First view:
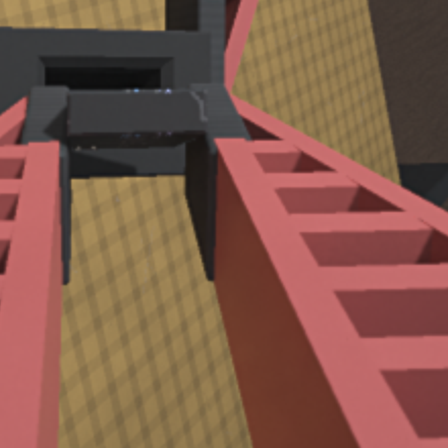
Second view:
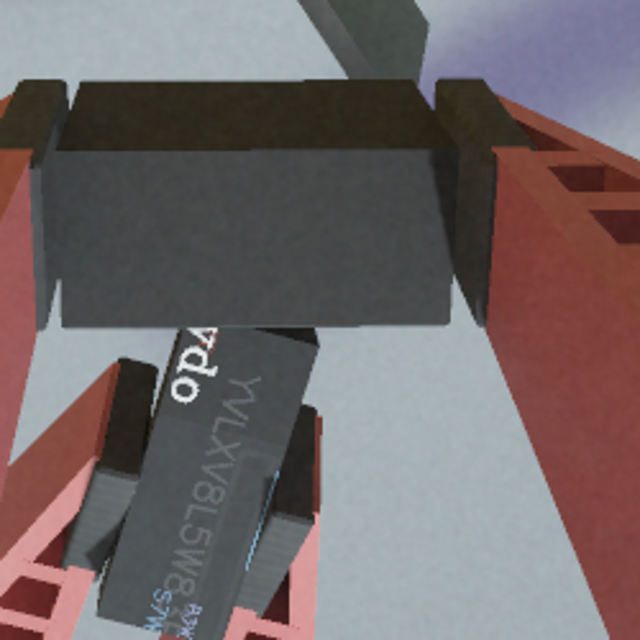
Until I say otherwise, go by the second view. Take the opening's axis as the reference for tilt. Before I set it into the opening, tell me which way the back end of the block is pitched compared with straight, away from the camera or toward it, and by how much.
Toward the camera by 5°
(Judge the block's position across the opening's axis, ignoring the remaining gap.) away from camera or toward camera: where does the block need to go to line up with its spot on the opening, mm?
toward camera, 6.0 mm
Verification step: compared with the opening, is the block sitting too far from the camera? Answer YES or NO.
YES
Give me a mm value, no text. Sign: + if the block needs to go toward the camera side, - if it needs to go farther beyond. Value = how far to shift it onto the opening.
6.0
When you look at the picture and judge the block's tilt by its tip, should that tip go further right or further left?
The tip should go further left.
